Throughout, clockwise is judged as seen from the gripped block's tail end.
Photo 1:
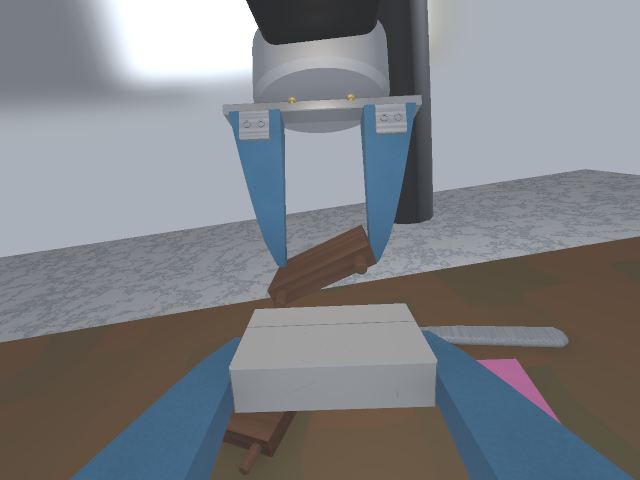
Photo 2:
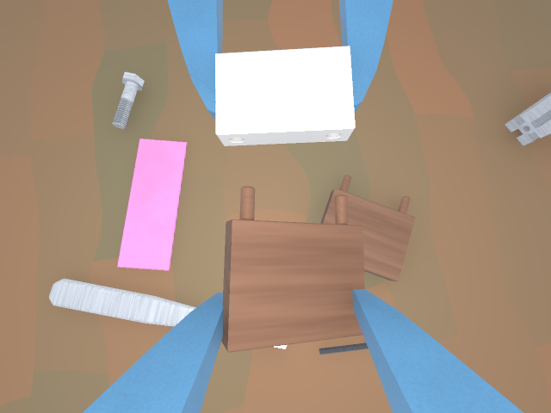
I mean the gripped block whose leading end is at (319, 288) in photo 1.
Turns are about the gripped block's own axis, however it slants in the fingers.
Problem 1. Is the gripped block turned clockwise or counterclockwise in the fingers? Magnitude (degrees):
Clockwise, 24 deg
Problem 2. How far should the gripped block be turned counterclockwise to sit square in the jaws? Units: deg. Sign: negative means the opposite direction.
24
